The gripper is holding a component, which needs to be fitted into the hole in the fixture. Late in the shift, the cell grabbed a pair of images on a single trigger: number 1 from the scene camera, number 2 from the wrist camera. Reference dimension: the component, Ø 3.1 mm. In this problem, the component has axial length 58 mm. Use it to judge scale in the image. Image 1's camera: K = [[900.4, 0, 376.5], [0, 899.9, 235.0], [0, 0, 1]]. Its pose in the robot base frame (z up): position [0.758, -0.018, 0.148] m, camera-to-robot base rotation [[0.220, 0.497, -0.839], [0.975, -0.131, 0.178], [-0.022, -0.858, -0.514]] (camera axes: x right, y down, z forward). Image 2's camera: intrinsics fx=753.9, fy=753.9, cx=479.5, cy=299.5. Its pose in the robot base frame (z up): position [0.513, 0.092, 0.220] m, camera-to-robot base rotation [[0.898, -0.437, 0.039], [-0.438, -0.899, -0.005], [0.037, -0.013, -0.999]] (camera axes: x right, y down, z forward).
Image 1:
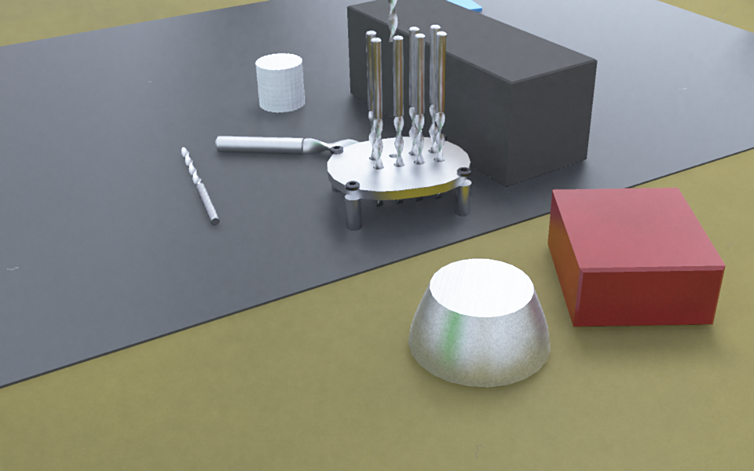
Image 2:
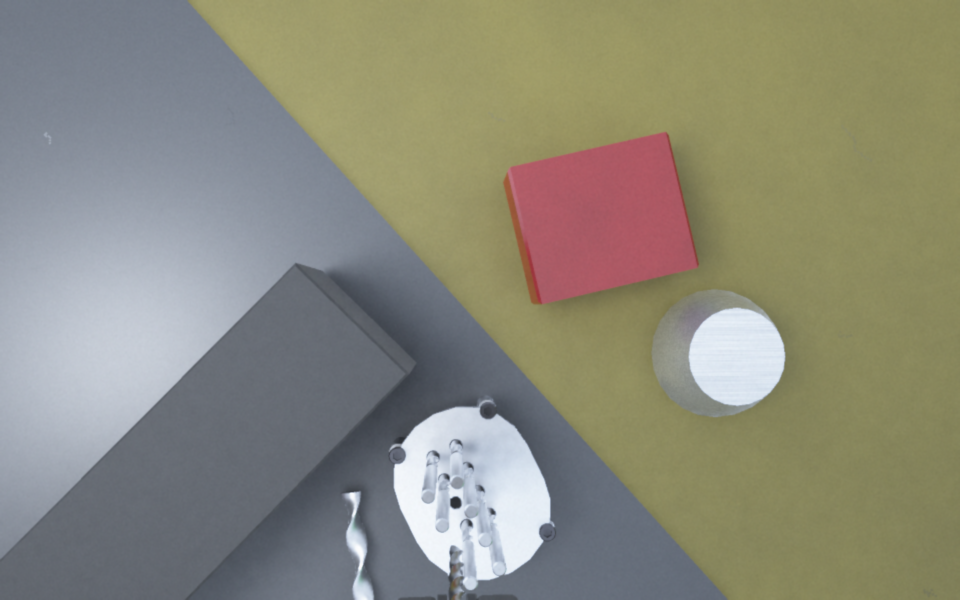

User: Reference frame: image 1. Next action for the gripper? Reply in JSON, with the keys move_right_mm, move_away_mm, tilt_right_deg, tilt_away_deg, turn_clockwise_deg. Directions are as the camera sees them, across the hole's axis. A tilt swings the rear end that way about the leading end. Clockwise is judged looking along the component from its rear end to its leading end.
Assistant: {"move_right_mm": 0.0, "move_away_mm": 0.0, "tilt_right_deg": 0, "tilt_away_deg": 0, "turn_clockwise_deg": 0}
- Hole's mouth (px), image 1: [394, 155]
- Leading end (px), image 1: [392, 40]
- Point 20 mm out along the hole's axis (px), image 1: [393, 100]
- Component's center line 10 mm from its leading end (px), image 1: [392, 9]
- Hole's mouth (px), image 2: [455, 502]
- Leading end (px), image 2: [456, 549]
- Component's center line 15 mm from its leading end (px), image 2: [456, 574]
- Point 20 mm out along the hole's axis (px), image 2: [455, 523]
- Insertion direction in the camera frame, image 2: [-0.04, 0.01, 1.00]
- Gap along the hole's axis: 4.01 cm
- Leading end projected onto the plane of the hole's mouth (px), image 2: [455, 502]
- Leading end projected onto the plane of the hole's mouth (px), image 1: [394, 155]
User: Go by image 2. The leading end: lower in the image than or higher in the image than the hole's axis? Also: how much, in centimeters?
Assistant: 0.00 cm
